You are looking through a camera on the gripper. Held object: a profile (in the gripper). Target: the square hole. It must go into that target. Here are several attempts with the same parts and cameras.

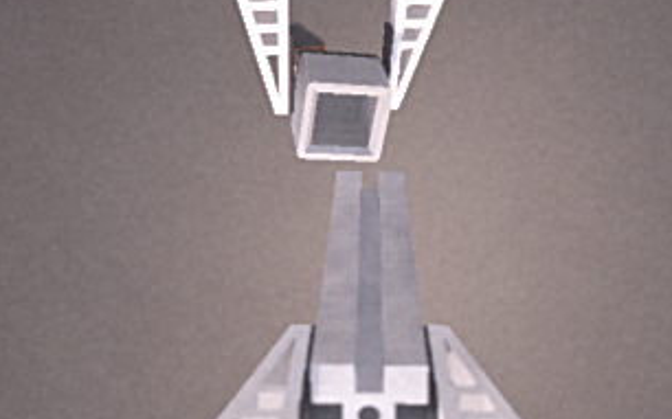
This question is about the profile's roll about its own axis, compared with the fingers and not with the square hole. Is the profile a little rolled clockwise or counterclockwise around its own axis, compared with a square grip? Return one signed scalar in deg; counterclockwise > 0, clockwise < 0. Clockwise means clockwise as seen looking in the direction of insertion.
0

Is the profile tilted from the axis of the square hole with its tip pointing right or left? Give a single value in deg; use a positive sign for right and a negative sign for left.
+6

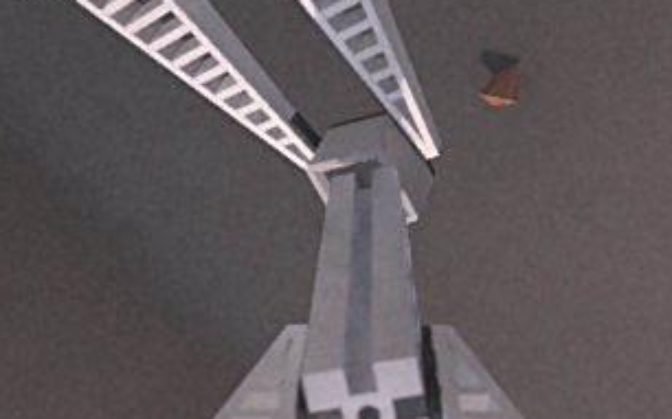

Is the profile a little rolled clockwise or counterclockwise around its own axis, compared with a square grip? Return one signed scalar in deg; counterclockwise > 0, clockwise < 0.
+11

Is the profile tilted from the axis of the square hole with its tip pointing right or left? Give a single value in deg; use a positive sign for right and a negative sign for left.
-8

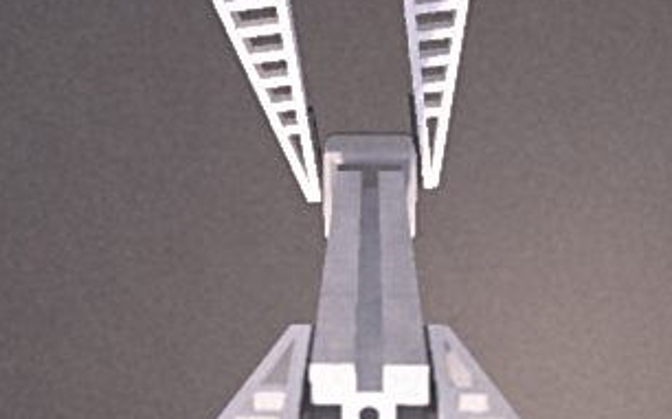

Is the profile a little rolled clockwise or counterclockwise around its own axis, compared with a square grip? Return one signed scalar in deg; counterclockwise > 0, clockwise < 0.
0

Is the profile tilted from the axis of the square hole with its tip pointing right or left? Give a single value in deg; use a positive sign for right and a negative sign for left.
0

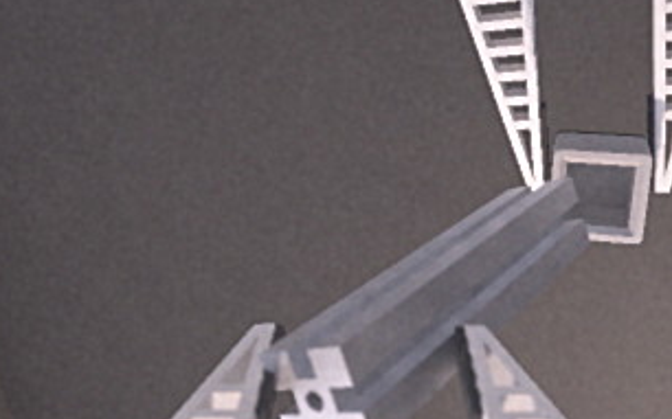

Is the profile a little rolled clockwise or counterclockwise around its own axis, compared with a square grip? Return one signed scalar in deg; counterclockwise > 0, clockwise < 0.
+22

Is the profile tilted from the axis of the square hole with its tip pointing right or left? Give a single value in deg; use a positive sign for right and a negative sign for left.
+19

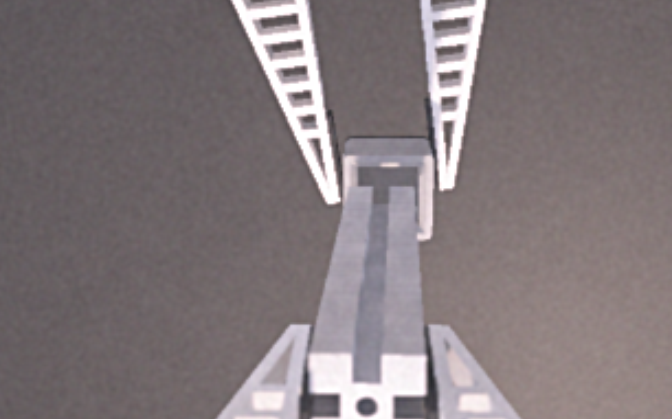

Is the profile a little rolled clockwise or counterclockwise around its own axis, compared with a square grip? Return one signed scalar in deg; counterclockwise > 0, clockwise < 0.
0

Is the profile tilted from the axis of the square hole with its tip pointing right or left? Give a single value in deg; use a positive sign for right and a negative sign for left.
+2

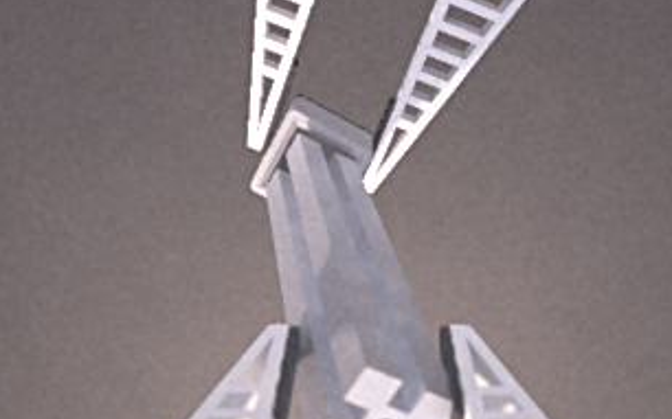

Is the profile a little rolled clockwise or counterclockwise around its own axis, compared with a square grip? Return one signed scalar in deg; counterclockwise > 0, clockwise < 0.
-32

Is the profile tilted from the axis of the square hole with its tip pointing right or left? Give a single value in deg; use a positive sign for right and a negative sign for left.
-12

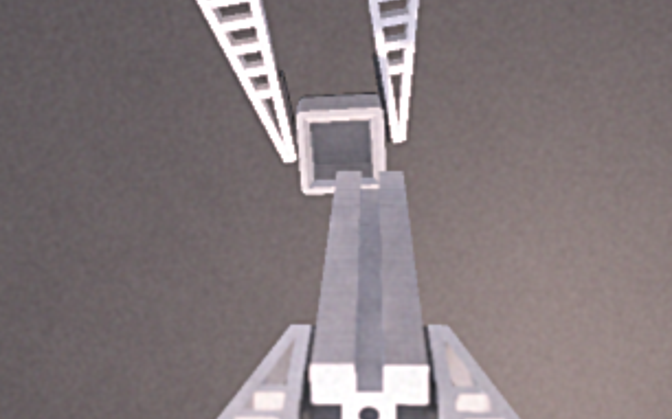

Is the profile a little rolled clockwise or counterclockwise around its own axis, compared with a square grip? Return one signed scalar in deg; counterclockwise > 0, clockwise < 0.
0

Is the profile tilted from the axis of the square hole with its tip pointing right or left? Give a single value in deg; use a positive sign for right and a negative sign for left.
+3

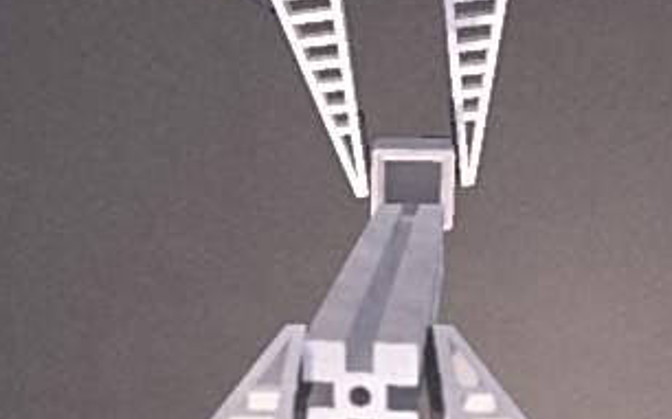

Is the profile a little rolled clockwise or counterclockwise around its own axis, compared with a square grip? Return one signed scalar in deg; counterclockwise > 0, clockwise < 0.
+1

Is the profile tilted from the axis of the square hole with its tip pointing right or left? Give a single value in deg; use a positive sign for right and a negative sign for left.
+4
